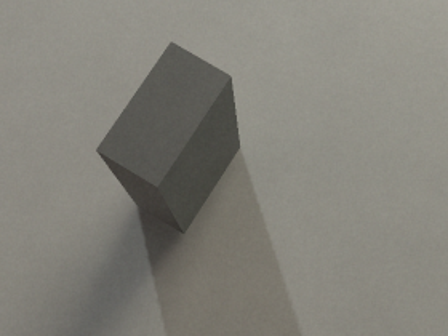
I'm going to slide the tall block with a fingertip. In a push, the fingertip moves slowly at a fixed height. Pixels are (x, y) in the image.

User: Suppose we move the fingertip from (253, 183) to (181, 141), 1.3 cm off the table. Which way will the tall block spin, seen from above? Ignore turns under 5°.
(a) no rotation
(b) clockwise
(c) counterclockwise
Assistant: c

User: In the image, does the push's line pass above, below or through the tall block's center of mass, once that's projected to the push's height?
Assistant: Above it

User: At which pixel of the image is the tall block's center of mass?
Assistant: (178, 148)

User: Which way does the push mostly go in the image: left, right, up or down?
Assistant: left
